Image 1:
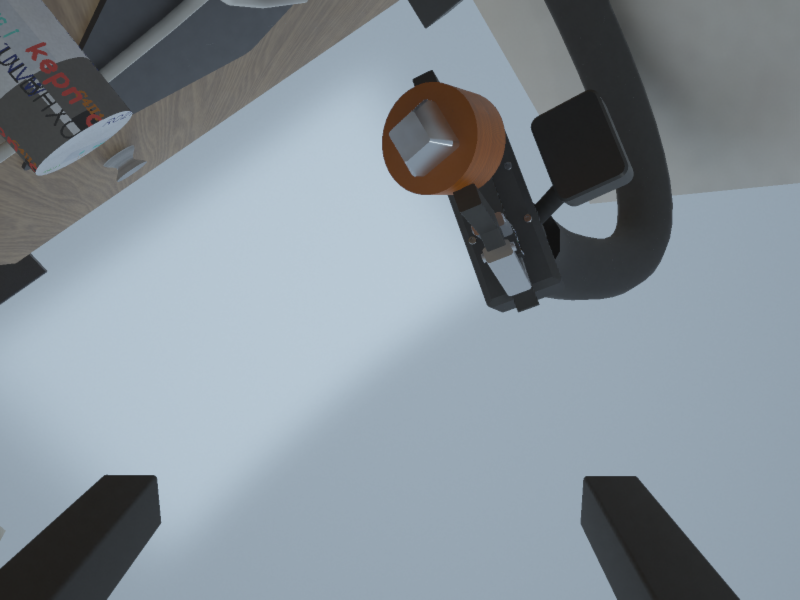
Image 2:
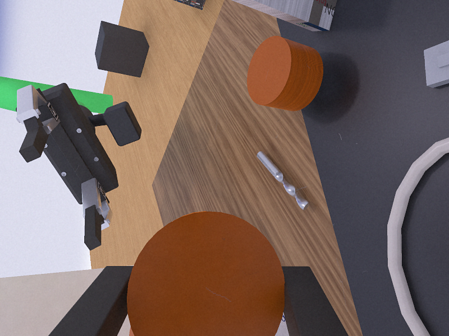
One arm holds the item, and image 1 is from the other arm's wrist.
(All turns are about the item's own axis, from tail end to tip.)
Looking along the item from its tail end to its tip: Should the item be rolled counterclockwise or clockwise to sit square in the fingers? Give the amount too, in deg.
counterclockwise, 8°
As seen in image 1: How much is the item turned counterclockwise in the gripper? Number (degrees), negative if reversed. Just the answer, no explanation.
8
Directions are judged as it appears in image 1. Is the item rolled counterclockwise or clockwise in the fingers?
counterclockwise
